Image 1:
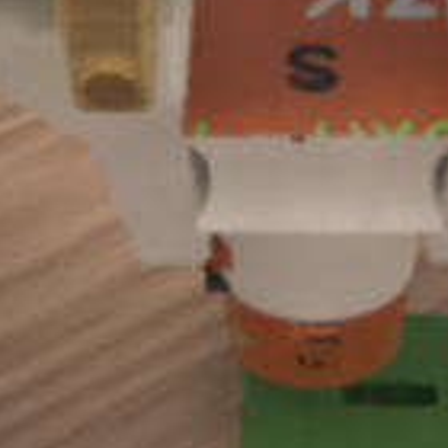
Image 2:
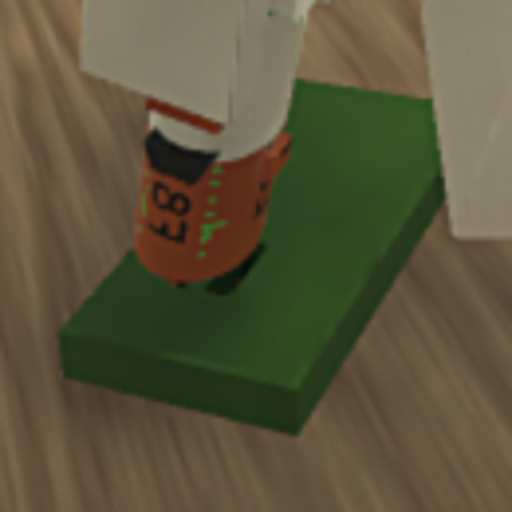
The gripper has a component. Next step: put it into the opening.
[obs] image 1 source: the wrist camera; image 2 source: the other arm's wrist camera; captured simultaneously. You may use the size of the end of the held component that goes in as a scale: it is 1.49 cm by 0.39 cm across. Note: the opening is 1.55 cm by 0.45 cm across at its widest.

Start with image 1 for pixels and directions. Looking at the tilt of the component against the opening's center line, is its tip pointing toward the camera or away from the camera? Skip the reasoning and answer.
Away
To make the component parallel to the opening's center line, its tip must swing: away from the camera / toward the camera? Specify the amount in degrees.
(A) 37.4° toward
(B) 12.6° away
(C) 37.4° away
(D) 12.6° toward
D
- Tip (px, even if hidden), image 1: [313, 354]
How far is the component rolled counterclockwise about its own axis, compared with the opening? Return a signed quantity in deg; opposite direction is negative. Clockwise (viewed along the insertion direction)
0.0
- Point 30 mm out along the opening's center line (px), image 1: [413, 262]
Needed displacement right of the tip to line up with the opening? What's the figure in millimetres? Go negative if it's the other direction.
13
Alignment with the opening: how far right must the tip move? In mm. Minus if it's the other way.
13
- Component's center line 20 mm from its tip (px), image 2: [213, 147]
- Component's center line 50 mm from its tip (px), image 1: [319, 144]
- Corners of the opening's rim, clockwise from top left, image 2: [243, 238], [270, 243], [230, 297], [201, 291]
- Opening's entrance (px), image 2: [237, 267]
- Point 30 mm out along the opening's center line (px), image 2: [229, 88]
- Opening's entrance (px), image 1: [390, 394]
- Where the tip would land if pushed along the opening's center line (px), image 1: [310, 389]
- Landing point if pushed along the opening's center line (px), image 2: [197, 311]
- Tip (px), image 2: [194, 260]
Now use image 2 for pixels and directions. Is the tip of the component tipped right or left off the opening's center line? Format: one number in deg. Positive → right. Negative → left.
-10.2
